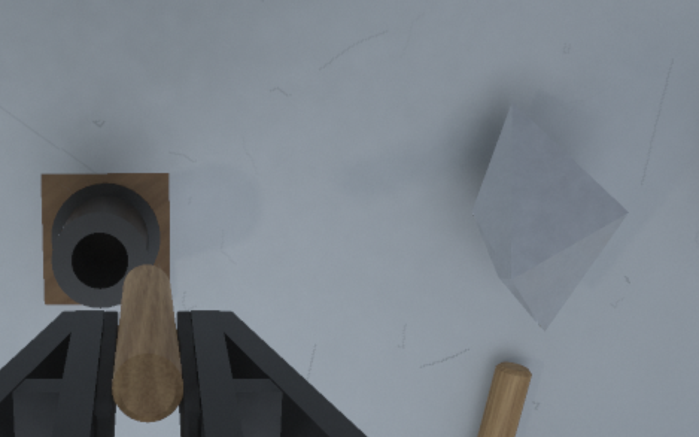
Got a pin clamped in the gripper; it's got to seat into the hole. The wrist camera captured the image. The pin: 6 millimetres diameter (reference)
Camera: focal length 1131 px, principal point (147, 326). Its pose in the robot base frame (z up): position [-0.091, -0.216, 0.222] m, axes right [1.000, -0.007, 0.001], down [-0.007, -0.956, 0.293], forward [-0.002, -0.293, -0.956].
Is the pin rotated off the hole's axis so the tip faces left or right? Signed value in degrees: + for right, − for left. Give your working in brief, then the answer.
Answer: Tip at (146, 287)
50 mm back along its center line: (147, 389)
If it were straight, that would be at (146, 394)
The difference has a component of 1.2 px right
At about 11.91 px/mm, that's 1.2 / 11.91 = 0.1 mm
Its back end leans asin(0.1 / 50) = 0° that way
Final answer: 0
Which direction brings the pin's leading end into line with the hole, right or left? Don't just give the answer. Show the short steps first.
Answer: Tip at (146, 287), hole at (99, 260)
Gap along the axis ≈ 19.6 mm
Pushed straight in, it lands at (147, 262)
Its miss has a component of 47.1 px right
Scale that way ≈ 6.94 px/mm
Offset = 47.1 / 6.94 = 6.8 mm
Final answer: left
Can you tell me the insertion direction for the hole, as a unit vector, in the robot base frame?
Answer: [0.00, -0.08, -1.00]
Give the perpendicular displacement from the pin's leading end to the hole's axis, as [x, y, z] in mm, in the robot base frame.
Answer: [-6.8, 0.3, 0.0]
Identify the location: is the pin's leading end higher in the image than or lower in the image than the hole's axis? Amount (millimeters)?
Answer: lower, 0.3 mm
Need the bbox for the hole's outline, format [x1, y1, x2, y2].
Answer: [71, 232, 128, 288]
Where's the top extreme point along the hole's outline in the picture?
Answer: (99, 232)
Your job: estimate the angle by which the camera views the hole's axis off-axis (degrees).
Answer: 9°
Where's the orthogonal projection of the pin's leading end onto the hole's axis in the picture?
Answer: (93, 285)
